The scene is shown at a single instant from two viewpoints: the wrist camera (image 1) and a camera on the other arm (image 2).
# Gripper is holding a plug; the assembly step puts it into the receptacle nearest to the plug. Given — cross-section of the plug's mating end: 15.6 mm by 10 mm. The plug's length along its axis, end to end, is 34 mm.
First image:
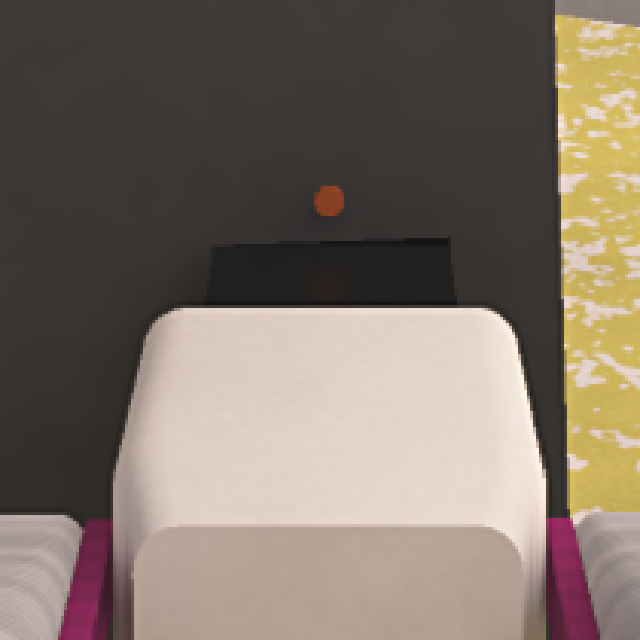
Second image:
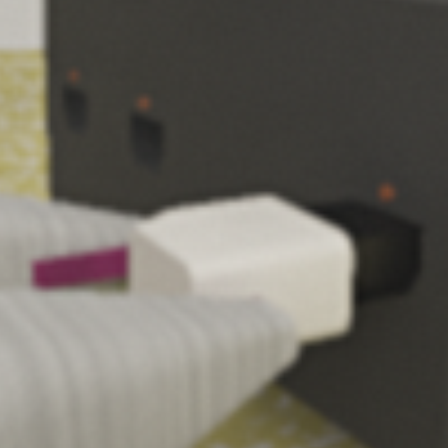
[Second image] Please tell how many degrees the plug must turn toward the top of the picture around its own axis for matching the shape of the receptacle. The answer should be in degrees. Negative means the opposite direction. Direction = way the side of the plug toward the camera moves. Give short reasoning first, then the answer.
Across its tip, its midline runs from (381, 281) to (385, 213)
Matched to the receptacle, that would run from (382, 281) to (385, 213)
So it's rolled about 2° toward the bottom of the picture
So: 2
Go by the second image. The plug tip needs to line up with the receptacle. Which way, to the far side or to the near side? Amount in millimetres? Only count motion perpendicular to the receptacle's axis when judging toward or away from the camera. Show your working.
The second image: tip at (383, 247), receptacle at (385, 248)
The first image: tip at (332, 317), receptacle at (333, 318)
Let g be the gap along the axis, d the offset away from the second image's camera, and s the offset downward in the second image
s ≈ -0.2 mm
In the second image it looks 0.2 mm out along the axis: 0.82 g + 0.57 d = 0.2
In the first image it looks -0.1 mm across the axis (right is positive): -0.92 d + 0.39 s = -0.1
Solving: g = 0.2 mm, d = 0.0 mm
So: 0.0 mm
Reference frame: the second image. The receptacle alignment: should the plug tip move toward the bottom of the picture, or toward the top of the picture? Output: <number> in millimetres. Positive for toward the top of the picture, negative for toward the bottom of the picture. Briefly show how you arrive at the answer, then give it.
Tip at (383, 247), receptacle at (385, 248)
Gap along the axis ≈ 0.2 mm
Pushed straight in, it lands at (384, 247)
Its miss has a component of 1.2 px toward the top of the picture
Scale that way ≈ 7.18 px/mm
Offset = 1.2 / 7.18 = 0.2 mm
So: -0.2
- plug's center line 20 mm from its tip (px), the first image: (330, 480)
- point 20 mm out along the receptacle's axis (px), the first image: (333, 481)
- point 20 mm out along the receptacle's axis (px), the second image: (260, 271)
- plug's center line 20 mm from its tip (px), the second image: (258, 270)
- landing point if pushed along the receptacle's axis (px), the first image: (332, 315)
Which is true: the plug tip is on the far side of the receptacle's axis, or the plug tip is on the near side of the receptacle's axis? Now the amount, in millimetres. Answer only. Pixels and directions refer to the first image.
0.1 mm to the near side
